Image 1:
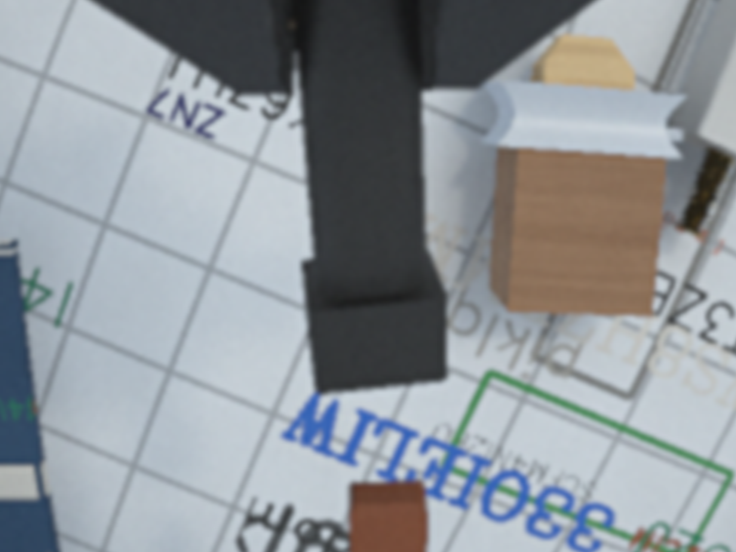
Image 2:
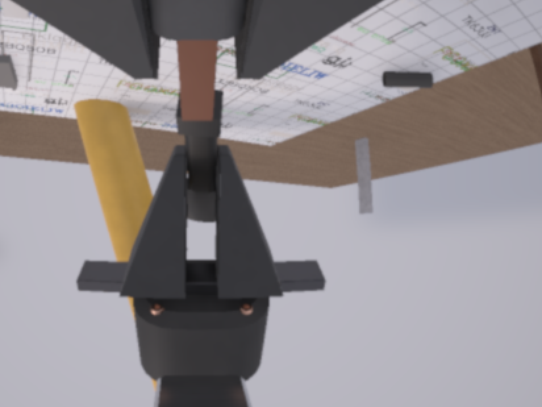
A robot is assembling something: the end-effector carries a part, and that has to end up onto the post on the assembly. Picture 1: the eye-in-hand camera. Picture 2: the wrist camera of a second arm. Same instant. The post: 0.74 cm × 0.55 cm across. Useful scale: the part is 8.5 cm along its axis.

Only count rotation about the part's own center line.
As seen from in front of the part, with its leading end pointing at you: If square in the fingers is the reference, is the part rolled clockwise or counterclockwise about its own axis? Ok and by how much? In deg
Clockwise, 6°
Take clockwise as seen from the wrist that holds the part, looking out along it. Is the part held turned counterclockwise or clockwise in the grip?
Counterclockwise
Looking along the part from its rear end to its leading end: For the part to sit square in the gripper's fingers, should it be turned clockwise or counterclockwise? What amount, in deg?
Clockwise, 6°
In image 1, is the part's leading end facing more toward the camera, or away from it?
Away
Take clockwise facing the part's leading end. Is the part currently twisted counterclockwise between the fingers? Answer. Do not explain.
No
